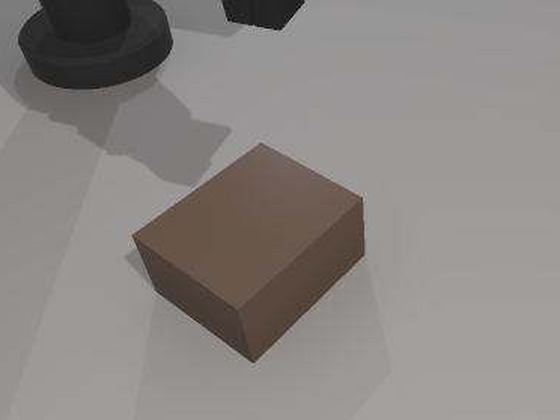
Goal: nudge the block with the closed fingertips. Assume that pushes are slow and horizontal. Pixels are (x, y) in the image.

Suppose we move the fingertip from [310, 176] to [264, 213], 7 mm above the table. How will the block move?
It slides, and turns counterclockwise by about 20° (seen from above).
